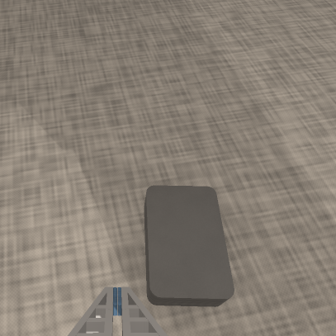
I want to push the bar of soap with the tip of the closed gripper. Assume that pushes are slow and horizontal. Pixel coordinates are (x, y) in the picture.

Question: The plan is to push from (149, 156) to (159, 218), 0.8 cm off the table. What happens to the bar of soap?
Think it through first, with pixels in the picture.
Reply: In the picture, it goes mostly down.
The center of mass is at (183, 242).
The push's line passes left of the center of mass.
Pushing down, left of the center of mass, turns it counterclockwise.
Answer: It slides, and turns counterclockwise by about 5° (seen from above).
